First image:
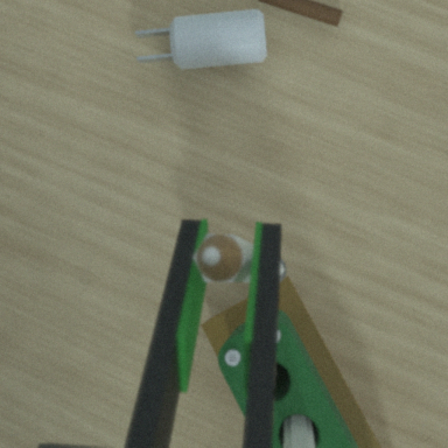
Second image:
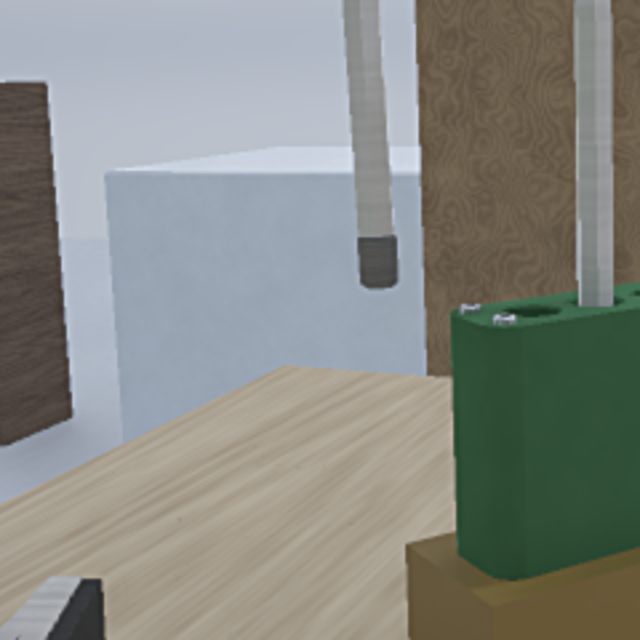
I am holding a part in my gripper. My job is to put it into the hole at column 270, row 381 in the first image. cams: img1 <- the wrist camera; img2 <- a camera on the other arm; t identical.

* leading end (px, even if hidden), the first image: (272, 269)
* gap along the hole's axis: 7.0 mm
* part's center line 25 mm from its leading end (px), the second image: (372, 180)
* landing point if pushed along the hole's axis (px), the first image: (272, 269)
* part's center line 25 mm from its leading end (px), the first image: (265, 268)
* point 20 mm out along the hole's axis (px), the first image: (268, 392)

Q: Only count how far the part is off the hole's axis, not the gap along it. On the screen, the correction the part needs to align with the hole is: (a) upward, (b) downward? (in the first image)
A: (b) downward

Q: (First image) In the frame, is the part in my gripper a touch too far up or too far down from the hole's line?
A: up

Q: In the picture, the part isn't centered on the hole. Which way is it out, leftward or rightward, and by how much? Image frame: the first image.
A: Rightward, 1.2 mm

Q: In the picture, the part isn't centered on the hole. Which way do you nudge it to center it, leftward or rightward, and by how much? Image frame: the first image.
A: Leftward, 1.2 mm
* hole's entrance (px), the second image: (532, 310)
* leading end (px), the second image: (379, 285)

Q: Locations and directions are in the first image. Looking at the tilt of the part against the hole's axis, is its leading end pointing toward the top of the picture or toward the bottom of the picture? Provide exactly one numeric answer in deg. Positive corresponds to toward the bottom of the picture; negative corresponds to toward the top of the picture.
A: 1
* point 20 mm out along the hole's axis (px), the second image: (530, 226)
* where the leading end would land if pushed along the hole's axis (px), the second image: (381, 314)

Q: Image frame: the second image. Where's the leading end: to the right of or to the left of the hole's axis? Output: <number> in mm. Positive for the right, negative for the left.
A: -35.6
